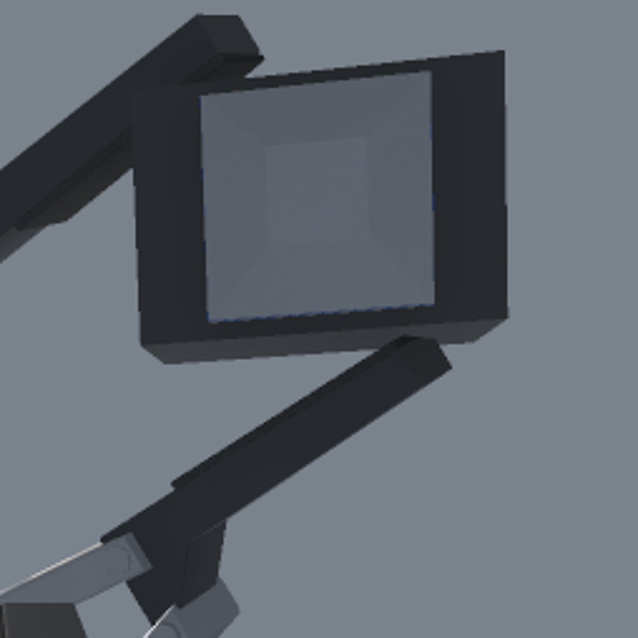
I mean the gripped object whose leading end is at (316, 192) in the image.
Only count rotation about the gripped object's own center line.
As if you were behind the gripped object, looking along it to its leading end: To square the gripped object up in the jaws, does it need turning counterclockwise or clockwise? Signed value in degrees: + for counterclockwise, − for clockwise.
-28.8
